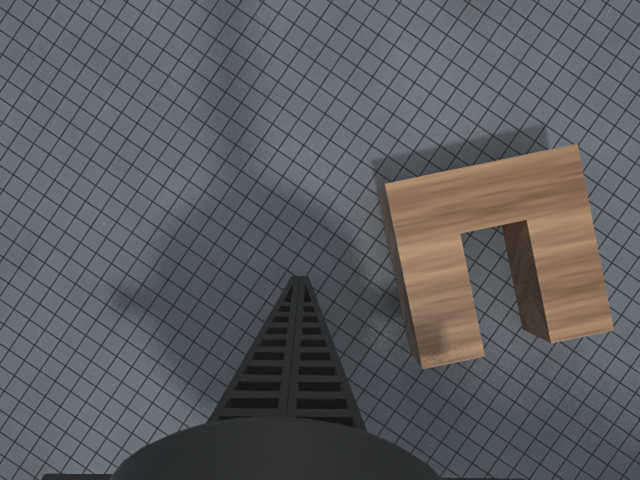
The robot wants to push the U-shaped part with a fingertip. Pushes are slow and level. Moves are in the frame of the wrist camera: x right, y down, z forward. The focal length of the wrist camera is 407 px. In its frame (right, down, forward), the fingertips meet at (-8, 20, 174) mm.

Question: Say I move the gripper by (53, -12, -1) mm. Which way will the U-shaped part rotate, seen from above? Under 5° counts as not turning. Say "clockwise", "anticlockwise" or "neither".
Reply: neither
